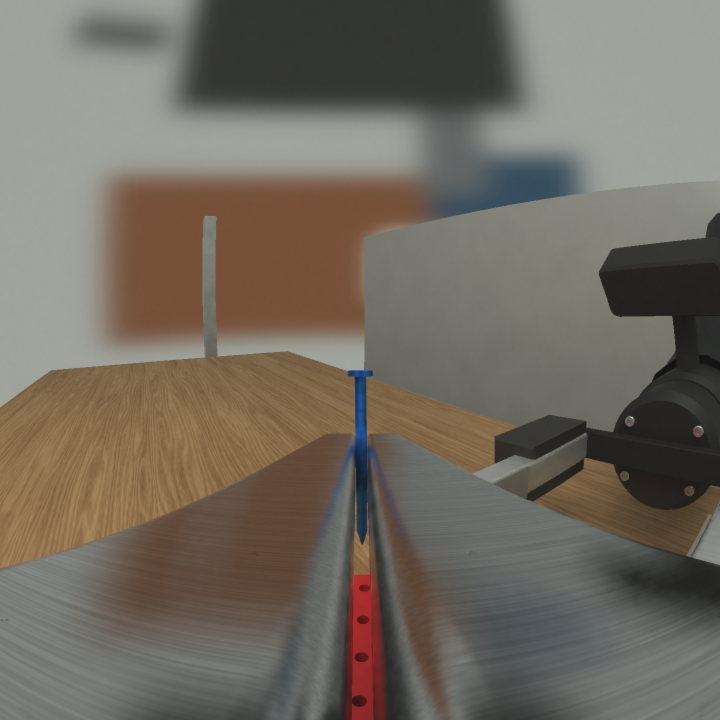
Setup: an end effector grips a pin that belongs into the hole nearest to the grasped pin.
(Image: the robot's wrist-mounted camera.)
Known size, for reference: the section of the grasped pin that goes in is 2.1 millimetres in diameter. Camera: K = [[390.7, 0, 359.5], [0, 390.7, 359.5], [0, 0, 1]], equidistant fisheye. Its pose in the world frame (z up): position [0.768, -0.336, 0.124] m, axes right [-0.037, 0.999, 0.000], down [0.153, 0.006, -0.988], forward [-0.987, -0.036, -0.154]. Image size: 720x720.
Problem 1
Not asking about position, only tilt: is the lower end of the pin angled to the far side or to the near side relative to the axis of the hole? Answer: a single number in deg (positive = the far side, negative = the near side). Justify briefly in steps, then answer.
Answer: If it were straight, the pin would be seen about 54° from end-on
It's seen about 62° from end-on
Its top leans 62 - 54 = 8° to the far side, so its lower end points to the near side
=> -8
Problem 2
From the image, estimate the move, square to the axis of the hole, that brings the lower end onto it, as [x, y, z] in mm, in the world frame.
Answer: [-4.2, -0.2, 0.0]
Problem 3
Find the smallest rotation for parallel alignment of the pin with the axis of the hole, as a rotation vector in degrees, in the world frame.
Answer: [-1, 8, 0]
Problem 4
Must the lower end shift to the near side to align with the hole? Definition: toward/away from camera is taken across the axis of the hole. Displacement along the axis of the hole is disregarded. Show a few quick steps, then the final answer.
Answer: Lower end at (362, 544), hole at (361, 657)
Gap along the axis ≈ 42.7 mm
Pushed straight in, it lands at (361, 669)
Its miss has a component of 11.9 px to the near side
Scale that way ≈ 2.81 px/mm
Offset = 11.9 / 2.81 = 4.2 mm
=> no
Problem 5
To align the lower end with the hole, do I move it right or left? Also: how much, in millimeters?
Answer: left, 0.1 mm
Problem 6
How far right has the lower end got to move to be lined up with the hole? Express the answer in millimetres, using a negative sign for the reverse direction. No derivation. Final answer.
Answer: -0.1
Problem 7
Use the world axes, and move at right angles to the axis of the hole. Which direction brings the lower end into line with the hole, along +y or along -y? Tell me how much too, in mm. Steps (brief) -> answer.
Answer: Move right ≈ -0.1 mm, along [-0.03, 1.00, 0.00]
Move to the far side ≈ 4.2 mm, along [-1.00, -0.03, 0.00]
y: -0.1 × 1.0 + 4.2 × -0.03 = -0.2 mm
=> -y, 0.2 mm
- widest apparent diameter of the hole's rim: 14 px
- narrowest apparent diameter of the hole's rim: 10 px
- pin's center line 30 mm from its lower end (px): (360, 394)
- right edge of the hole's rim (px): (368, 657)
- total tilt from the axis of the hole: 8°
